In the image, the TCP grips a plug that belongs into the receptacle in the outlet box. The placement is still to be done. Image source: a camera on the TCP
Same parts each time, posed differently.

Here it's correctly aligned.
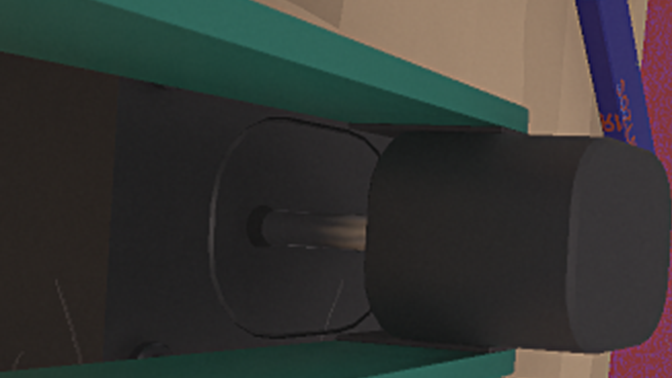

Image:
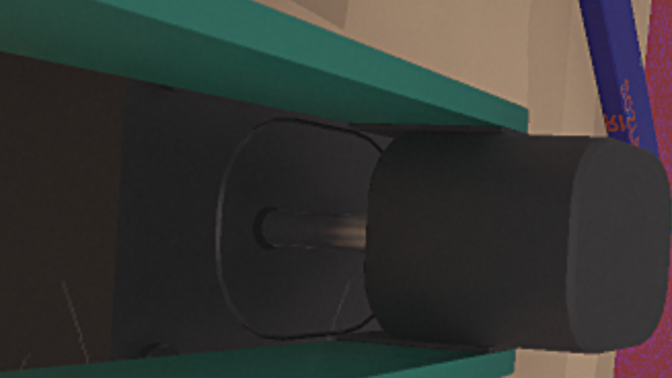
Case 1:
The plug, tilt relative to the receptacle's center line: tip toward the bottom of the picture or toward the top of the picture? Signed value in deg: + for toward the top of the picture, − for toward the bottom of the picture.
0

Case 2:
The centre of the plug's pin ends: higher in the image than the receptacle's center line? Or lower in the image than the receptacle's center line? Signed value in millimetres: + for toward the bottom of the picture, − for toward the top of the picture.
0

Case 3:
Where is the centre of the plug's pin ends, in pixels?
(322, 230)

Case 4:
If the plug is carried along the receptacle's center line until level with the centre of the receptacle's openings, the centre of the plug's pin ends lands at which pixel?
(321, 230)

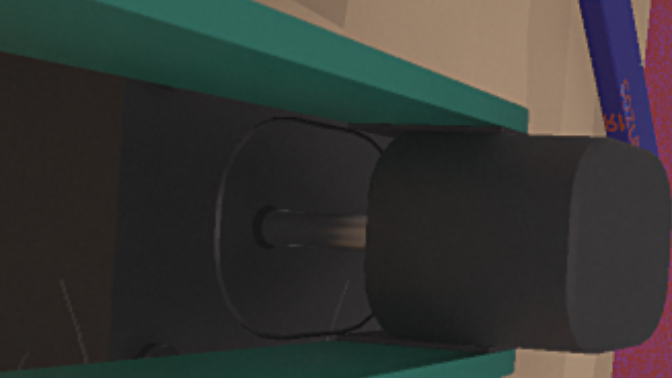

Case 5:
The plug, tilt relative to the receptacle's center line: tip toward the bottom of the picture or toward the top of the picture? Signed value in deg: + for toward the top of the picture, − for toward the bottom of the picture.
0

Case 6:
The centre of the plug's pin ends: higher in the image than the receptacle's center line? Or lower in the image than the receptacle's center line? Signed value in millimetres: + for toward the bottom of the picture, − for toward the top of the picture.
0

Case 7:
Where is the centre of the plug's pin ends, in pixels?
(322, 230)

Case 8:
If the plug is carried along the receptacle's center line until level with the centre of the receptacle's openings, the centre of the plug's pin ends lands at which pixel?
(321, 230)

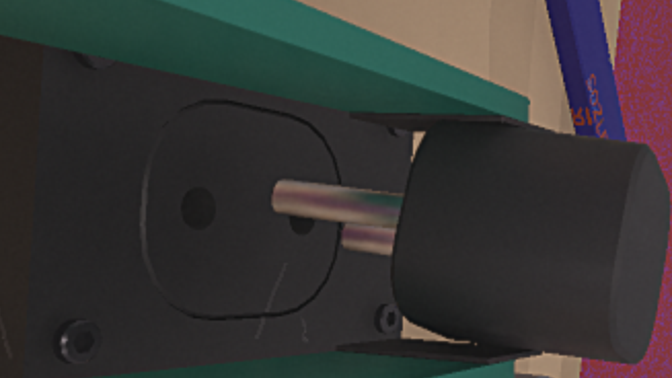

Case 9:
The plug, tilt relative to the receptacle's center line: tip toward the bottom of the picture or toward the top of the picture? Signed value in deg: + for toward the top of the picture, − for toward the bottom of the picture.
5

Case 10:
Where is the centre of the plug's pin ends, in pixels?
(314, 216)

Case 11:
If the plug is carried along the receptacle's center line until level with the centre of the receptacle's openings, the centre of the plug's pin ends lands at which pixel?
(241, 212)

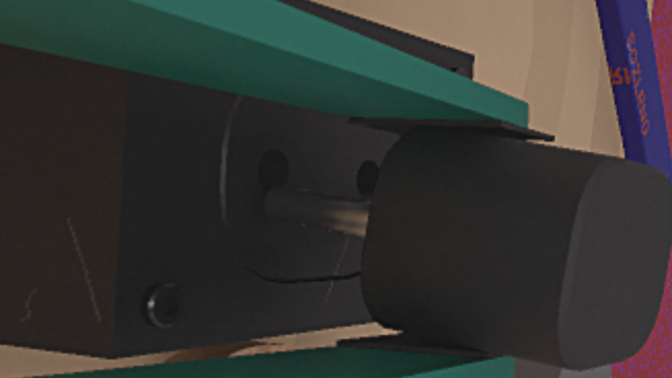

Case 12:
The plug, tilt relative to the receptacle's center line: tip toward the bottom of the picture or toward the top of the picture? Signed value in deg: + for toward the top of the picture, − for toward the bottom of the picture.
5

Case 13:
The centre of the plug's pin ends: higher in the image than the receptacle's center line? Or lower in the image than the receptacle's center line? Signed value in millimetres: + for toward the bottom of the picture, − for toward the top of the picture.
4

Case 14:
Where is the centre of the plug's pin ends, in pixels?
(324, 206)

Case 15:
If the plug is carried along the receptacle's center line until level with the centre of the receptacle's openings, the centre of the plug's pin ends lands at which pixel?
(322, 206)

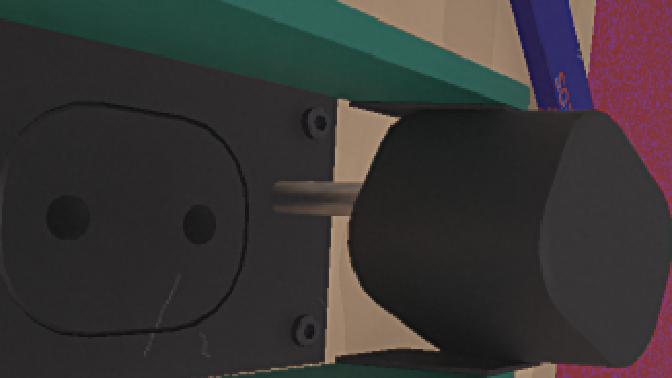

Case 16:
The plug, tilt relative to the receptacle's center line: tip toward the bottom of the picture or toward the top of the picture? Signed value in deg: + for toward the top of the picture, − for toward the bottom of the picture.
-1

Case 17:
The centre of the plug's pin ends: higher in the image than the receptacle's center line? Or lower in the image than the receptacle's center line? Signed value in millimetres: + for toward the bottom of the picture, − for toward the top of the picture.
0

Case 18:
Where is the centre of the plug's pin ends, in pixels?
(327, 234)

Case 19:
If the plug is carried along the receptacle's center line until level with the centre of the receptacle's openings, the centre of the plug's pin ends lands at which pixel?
(224, 229)

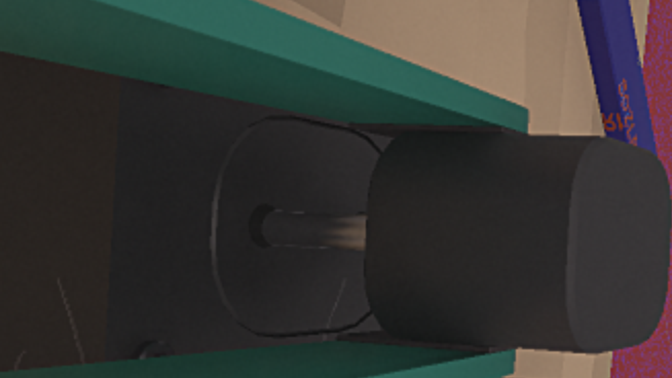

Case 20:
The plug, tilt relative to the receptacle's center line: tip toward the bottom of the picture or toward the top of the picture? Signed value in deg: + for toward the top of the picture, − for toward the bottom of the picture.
0

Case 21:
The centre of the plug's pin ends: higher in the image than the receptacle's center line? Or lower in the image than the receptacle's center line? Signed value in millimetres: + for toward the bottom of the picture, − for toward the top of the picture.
0

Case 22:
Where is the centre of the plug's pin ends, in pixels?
(322, 230)

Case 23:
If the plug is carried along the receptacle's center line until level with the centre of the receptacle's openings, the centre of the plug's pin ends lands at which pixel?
(317, 230)

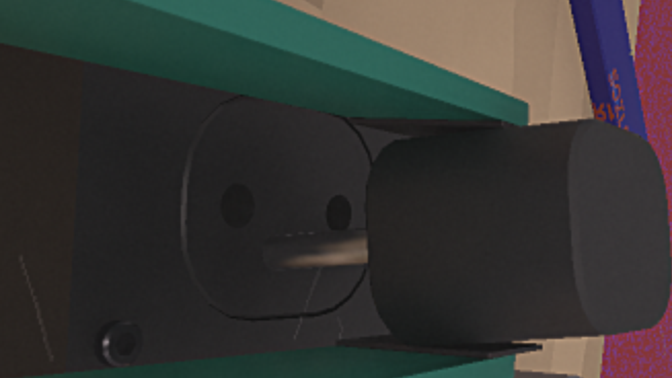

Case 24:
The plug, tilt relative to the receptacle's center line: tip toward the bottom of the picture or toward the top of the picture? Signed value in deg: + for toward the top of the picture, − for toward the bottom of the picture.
-7

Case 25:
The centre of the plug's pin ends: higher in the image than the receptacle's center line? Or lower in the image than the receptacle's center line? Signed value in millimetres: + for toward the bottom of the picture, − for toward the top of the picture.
6

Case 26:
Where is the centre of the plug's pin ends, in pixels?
(321, 254)

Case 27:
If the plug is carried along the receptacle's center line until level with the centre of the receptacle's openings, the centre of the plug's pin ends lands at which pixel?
(305, 253)
